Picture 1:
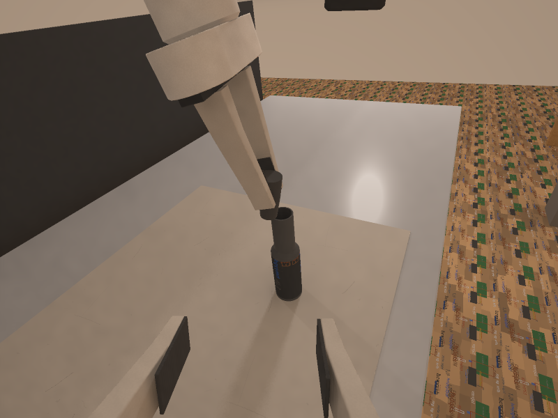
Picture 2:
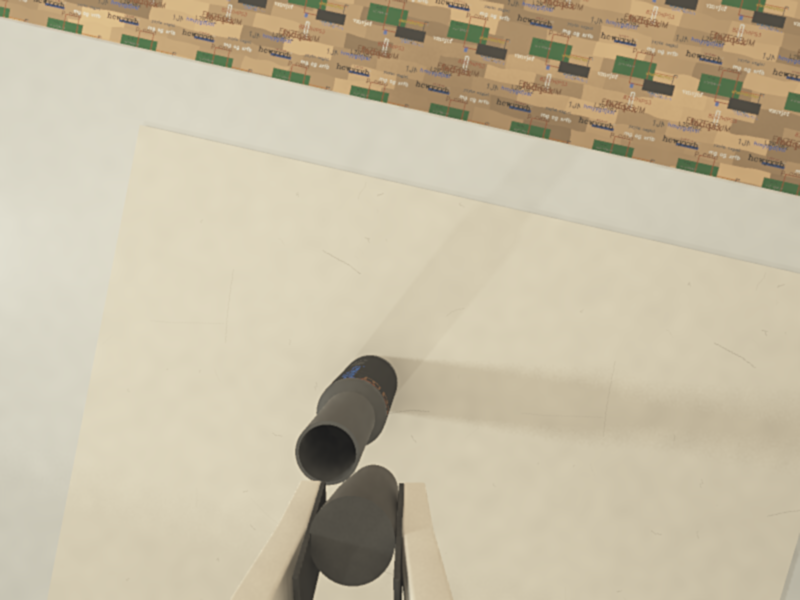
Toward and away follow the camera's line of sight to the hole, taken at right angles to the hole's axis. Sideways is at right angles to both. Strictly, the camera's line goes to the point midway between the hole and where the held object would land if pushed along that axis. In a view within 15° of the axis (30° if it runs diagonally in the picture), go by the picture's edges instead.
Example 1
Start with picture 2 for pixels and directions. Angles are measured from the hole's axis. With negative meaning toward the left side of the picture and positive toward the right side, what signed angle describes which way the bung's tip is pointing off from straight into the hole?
+3.3°
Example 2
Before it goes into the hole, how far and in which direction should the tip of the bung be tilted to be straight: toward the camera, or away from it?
7.1° toward the camera
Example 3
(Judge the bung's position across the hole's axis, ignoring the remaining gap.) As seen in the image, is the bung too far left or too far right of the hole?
Too far right
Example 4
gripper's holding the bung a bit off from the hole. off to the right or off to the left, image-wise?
to the right
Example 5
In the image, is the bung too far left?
No
